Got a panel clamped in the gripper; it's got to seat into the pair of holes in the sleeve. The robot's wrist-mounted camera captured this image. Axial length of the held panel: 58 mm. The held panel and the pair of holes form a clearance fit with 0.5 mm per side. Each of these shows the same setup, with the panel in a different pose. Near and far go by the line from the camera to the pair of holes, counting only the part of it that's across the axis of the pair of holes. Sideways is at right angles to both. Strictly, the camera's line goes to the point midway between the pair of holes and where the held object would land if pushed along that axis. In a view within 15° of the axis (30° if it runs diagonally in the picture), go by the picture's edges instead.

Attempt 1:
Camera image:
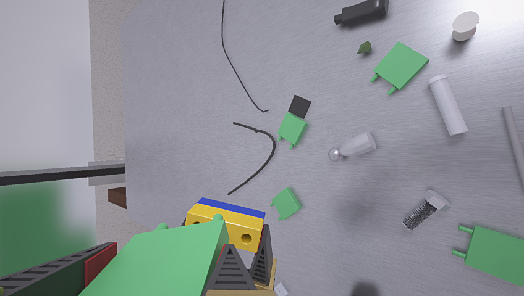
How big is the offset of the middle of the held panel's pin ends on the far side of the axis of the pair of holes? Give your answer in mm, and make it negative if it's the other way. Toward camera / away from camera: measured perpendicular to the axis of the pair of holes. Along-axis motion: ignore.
-3.9

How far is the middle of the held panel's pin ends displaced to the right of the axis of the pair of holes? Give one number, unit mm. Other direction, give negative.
-18.5

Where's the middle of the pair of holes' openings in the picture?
[221, 232]

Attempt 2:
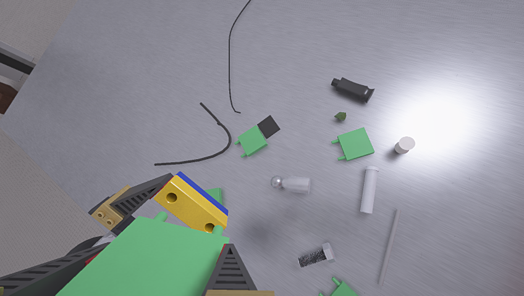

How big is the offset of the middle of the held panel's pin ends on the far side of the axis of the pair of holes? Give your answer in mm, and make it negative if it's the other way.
-5.5

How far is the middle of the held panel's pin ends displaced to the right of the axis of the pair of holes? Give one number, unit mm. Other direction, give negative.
2.3

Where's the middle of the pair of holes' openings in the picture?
[190, 213]
